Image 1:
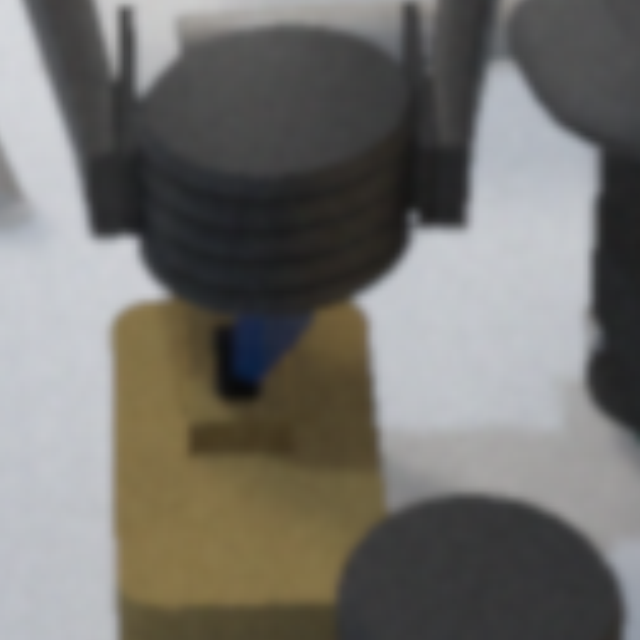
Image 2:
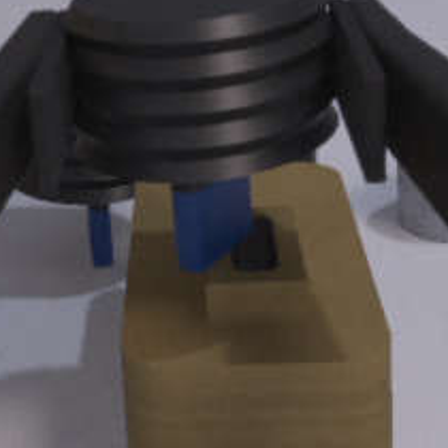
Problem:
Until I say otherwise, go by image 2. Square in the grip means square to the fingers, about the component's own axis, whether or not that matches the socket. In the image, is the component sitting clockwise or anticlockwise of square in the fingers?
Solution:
clockwise

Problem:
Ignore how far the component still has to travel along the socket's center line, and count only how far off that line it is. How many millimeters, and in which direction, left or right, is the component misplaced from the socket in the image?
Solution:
5.2 mm, left

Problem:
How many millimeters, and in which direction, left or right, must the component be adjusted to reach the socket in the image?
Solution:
5.2 mm, right

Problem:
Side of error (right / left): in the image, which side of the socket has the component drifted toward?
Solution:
Left

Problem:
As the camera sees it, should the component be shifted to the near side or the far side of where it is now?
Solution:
the far side

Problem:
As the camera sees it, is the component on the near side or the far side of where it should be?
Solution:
the near side

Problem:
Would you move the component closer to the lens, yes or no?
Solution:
No

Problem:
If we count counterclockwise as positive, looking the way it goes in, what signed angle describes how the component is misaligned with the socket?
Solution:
-29.9°

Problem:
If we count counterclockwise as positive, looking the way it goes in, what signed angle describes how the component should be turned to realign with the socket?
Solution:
29.9°
